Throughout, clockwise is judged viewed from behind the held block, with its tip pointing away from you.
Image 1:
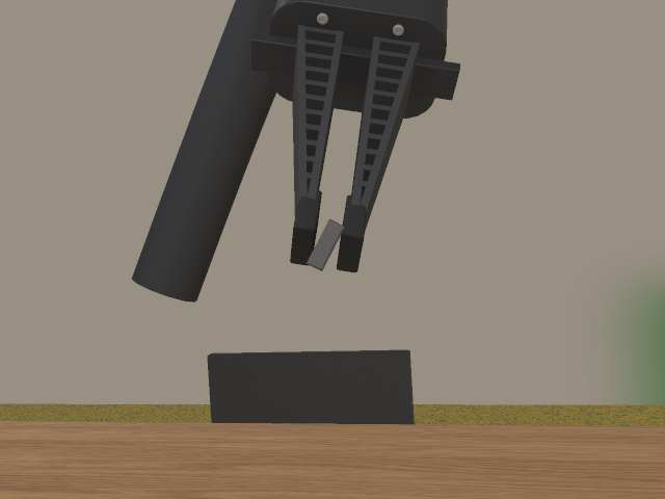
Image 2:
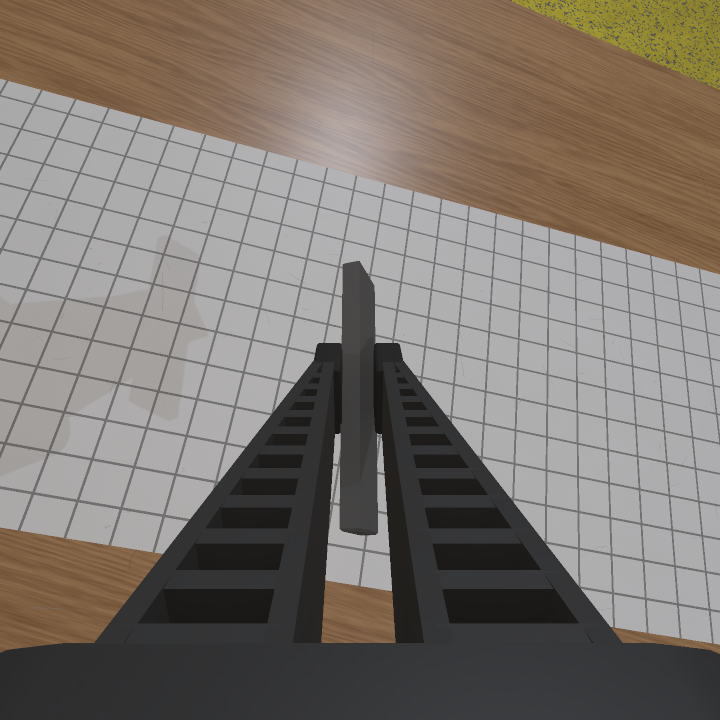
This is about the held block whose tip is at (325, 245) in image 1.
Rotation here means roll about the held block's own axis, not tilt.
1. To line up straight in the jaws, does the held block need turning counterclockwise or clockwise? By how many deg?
Clockwise, 19 degrees
